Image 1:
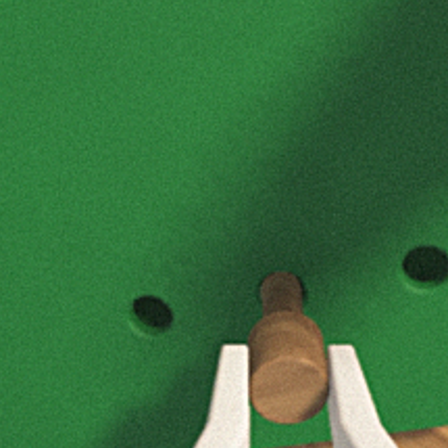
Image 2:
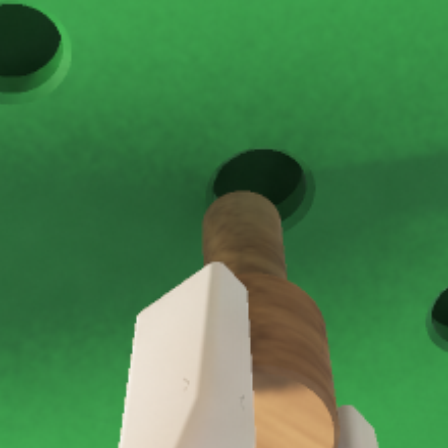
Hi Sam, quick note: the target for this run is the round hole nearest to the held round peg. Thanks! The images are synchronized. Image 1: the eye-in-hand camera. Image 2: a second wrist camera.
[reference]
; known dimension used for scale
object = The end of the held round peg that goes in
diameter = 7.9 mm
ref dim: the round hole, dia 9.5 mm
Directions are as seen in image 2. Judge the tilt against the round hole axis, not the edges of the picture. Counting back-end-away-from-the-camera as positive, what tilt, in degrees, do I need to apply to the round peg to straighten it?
8 degrees
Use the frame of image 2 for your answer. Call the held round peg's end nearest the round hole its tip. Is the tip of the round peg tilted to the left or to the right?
The tip is tilted to the right.
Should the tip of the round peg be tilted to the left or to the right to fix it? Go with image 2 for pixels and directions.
The tip should be tilted to the left.
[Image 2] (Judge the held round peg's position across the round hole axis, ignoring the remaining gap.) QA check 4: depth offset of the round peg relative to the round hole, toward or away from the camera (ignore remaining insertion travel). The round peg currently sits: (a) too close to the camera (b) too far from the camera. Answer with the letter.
b
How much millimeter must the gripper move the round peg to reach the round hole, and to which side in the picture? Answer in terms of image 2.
2.5 mm to the right
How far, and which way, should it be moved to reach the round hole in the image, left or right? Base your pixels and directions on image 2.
2.5 mm right
